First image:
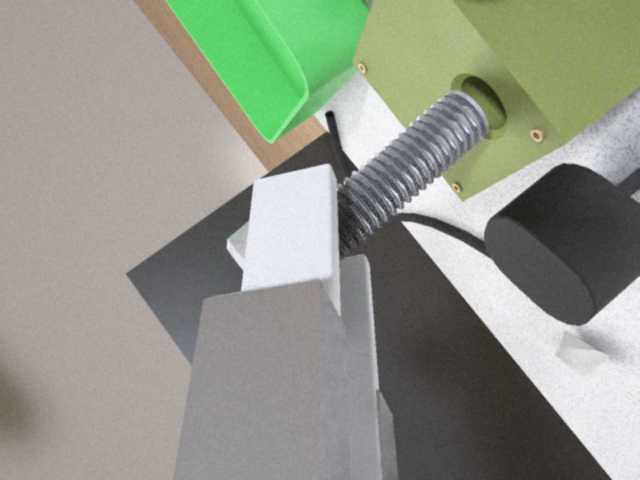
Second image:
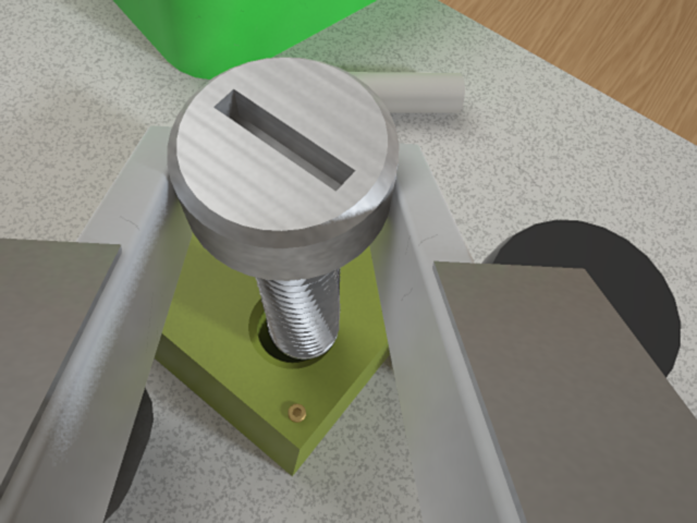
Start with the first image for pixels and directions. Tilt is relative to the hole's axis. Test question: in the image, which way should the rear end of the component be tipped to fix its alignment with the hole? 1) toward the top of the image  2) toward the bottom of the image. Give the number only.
1

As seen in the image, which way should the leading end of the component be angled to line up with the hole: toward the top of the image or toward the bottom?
bottom

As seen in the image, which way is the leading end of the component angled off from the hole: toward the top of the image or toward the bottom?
top

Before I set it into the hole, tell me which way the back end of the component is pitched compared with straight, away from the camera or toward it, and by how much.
Away from the camera by 4°

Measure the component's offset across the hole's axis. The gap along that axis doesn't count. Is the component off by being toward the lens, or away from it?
Toward the lens, 3 mm.

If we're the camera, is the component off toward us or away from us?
toward us

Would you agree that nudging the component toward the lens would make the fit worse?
Yes
